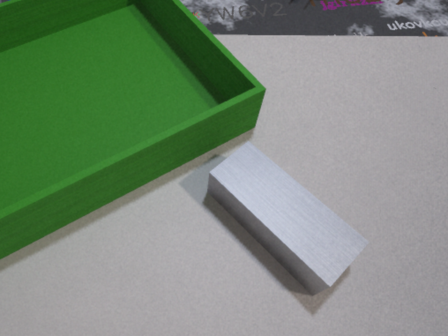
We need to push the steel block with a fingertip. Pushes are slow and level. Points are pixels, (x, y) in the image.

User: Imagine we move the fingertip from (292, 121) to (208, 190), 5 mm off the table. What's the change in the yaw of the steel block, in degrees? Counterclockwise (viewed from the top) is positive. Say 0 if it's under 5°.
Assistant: 44
